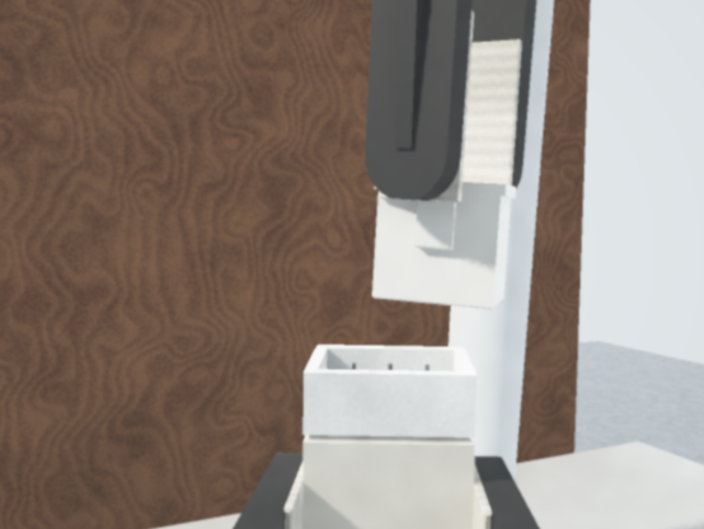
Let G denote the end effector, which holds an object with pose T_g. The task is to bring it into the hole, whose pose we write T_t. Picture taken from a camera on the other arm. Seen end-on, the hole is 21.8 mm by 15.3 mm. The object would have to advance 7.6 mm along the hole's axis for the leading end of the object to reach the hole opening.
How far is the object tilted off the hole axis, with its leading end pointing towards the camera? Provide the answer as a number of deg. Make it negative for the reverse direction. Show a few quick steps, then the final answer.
If it were straight, the object would be seen about 82° from end-on
It's seen about 82° from end-on
Its rear end leans 82 - 82 = 0°
Answer: 0
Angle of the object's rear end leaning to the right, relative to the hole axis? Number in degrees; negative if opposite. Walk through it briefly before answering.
Leading end at [440, 298]
10 mm back along its center line: [443, 243]
If it were straight, that would be at [441, 243]
The difference has a component of 2.4 px to the right
At about 5.6 px/mm, that's 2.4 / 5.6 = 0.4 mm
Its rear end leans asin(0.4 / 10) = 2° that way, so its leading end points to the left
Answer: +2
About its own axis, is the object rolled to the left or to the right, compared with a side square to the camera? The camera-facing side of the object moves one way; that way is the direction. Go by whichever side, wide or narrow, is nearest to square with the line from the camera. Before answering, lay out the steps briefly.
Across its leading end, its midline runs from [384, 293] to [498, 304]
Square to the camera, that would run from [381, 294] to [498, 303]
So it's rolled about 12° to the left
Answer: Left
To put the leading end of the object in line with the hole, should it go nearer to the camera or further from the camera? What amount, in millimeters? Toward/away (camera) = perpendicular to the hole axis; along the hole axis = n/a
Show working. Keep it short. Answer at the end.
Leading end at [440, 298], hole at [390, 358]
Gap along the axis ≈ 7.6 mm
Pushed straight in, it lands at [439, 340]
Its miss has a component of 19.1 px further from the camera
Scale that way ≈ 1.27 px/mm
Offset = 19.1 / 1.27 = 15.0 mm
Answer: Nearer, 15.0 mm
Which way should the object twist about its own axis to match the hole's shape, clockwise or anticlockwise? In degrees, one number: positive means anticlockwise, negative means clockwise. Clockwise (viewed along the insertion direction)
+16
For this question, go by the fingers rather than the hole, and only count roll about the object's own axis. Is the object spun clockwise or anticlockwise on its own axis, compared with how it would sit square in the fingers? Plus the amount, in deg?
Anticlockwise, 16 degrees
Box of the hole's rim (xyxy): [317, 347, 463, 371]
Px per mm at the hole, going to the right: 6.3
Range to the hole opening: 11.3 cm
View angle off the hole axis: 77 degrees
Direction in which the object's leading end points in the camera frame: [-0.06, 1.00, 0.07]
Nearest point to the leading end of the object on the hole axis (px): [391, 311]
